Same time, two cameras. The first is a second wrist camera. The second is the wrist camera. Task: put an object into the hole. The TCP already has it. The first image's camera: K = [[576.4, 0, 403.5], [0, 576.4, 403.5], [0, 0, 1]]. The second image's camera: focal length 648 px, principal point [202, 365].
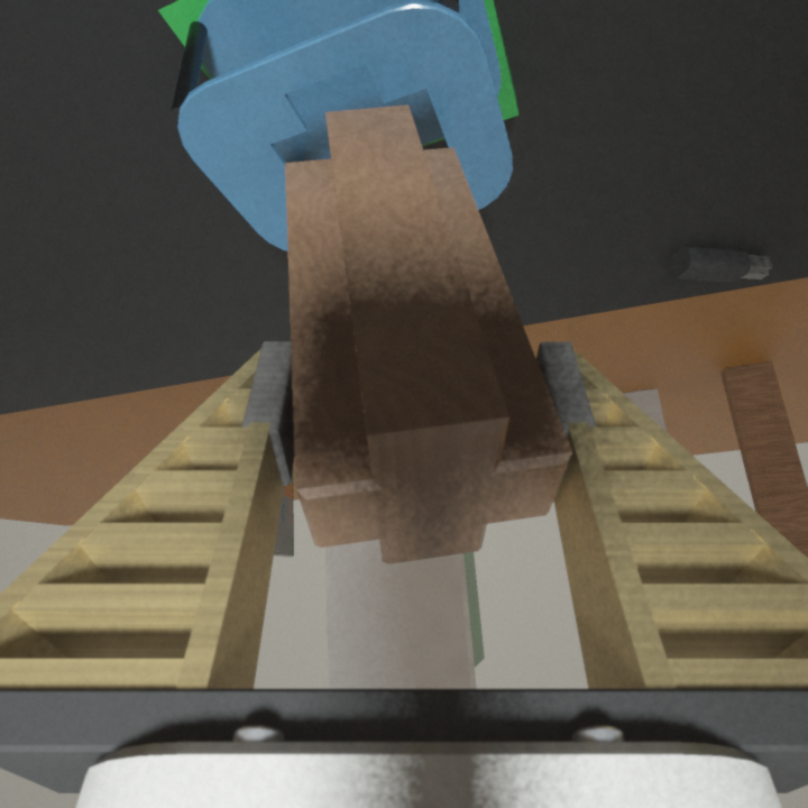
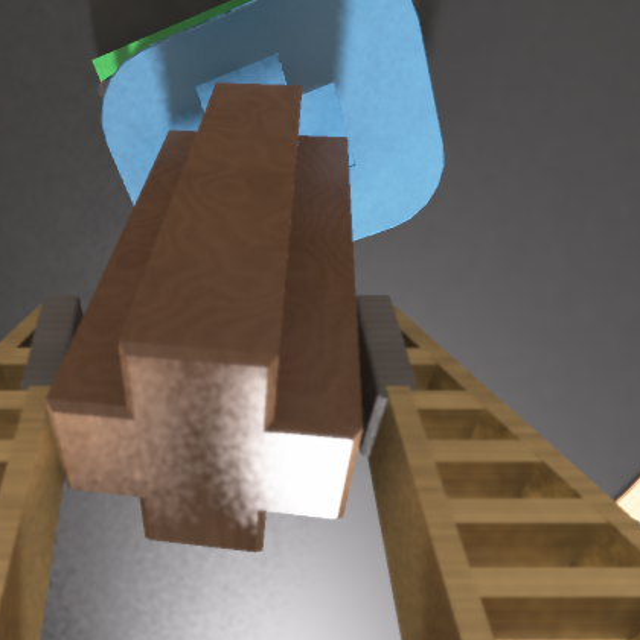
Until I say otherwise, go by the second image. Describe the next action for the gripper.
Swing the object's rear end 7.1° to the right and 12.9° toward the top of the picture, pivoting on its tip. Turn it 20.8° anticlockwise, as seen from its rear end. Shift the object 2.8 mm to the right. Then push it straight in.
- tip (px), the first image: [372, 188]
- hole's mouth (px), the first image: [362, 150]
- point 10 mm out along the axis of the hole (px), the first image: [361, 177]
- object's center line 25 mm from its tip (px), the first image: [383, 246]
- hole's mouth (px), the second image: [263, 155]
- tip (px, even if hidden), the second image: [255, 170]
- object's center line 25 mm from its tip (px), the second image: [246, 220]
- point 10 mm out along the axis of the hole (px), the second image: [266, 164]
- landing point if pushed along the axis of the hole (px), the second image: [252, 158]
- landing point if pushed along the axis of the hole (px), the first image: [372, 148]
